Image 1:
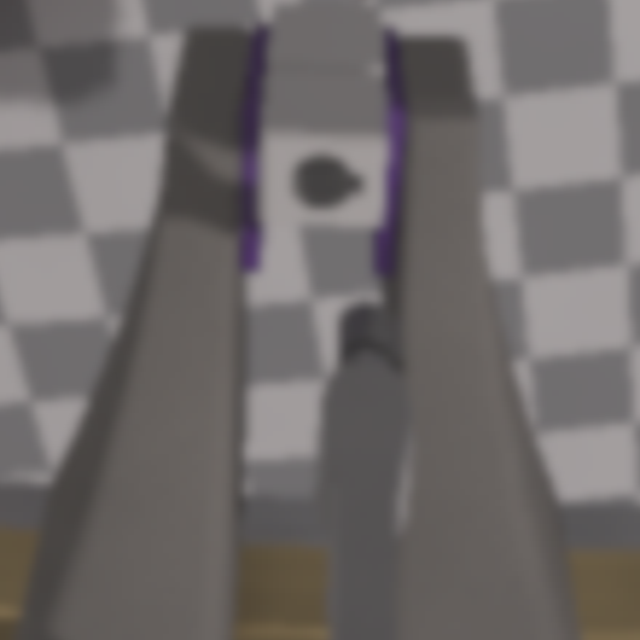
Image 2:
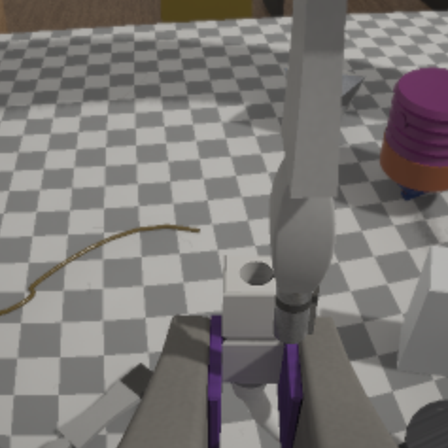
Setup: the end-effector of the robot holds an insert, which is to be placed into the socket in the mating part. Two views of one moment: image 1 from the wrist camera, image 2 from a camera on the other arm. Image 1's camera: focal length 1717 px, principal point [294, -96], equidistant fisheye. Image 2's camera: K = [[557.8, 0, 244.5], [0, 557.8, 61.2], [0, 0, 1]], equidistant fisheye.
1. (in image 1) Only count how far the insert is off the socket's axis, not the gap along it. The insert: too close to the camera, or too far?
Too far
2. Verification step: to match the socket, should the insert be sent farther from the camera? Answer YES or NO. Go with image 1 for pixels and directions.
NO
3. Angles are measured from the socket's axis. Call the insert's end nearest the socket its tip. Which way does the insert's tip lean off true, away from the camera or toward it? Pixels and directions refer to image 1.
Away
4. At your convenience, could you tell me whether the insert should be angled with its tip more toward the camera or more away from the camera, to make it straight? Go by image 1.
Toward
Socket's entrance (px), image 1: [322, 182]
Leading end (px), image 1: [365, 323]
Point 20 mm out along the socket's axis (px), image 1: [317, 347]
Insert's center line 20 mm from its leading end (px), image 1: [363, 486]
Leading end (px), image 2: [289, 332]
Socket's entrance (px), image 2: [256, 273]
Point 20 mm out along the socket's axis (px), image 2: [264, 151]
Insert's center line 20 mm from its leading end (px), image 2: [303, 197]
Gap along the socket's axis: 1.3 mm
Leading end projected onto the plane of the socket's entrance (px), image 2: [288, 338]
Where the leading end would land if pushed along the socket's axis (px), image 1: [365, 313]
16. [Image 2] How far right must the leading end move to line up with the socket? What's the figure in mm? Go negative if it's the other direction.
-4.9
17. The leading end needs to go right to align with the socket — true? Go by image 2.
No
